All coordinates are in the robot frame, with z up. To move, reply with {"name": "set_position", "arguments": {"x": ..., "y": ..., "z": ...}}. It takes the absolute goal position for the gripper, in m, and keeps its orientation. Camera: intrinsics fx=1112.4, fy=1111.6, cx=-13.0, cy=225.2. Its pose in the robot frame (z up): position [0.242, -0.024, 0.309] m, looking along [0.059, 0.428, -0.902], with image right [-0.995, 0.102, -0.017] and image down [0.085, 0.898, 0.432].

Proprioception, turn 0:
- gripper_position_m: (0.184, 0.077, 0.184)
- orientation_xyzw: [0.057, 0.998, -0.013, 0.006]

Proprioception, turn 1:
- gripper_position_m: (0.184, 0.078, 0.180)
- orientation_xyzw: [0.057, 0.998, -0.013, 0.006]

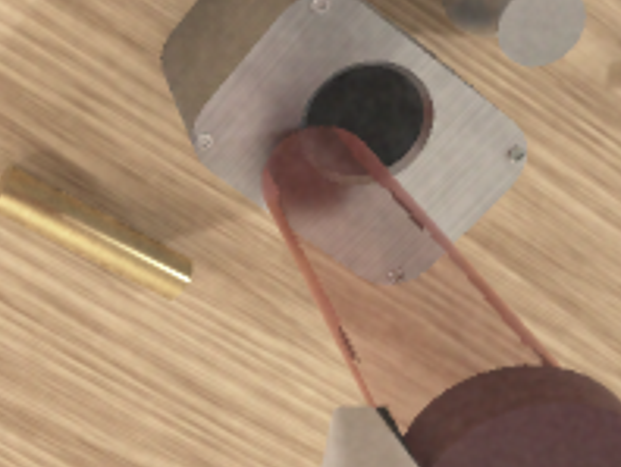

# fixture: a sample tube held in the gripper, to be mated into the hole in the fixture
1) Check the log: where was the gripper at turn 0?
(0.184, 0.077, 0.184)
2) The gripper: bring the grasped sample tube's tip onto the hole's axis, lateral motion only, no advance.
{"name": "set_position", "arguments": {"x": 0.172, "y": 0.066, "z": 0.180}}
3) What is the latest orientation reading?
[0.057, 0.998, -0.013, 0.006]
